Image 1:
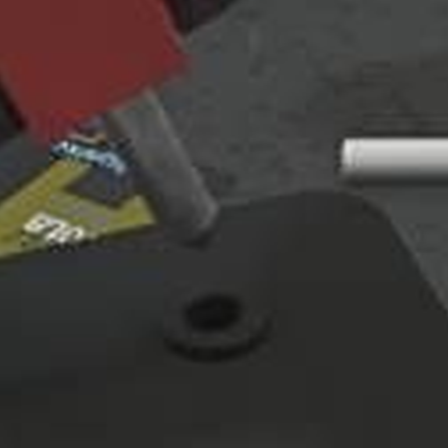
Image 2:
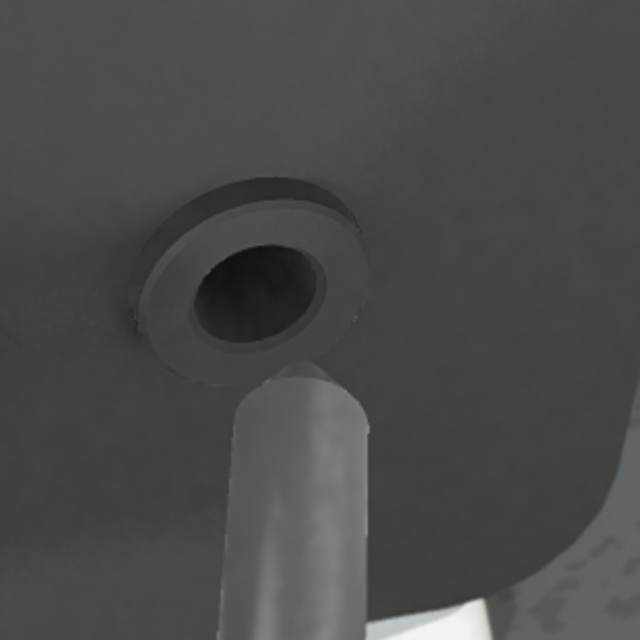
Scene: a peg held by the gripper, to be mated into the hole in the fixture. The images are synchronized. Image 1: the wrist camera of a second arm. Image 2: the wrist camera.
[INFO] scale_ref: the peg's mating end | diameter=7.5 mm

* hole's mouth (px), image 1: x=213, y=310
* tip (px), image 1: x=203, y=246
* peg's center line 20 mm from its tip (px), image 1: x=137, y=128
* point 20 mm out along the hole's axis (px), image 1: x=200, y=180
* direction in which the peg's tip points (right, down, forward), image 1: [0.44, 0.61, 0.67]
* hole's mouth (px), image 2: x=258, y=299
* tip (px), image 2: x=303, y=370
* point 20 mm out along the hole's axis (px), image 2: x=363, y=537
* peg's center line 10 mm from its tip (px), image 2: x=297, y=497
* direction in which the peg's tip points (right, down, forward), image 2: [0.08, -0.60, 0.80]
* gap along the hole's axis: 9 mm
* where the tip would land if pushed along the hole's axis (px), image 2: x=259, y=272
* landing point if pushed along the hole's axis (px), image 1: x=208, y=301

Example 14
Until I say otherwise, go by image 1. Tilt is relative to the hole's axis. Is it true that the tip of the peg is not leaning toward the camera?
Yes

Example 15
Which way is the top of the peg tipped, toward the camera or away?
toward

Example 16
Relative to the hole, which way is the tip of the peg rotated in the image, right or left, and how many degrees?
Right, 19 degrees

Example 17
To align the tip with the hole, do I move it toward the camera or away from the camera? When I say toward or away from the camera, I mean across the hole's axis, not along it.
toward

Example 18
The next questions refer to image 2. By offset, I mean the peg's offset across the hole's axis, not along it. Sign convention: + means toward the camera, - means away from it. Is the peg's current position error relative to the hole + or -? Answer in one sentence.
The error is +.

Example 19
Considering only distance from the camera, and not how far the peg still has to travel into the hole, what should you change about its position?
Move it farther from the camera
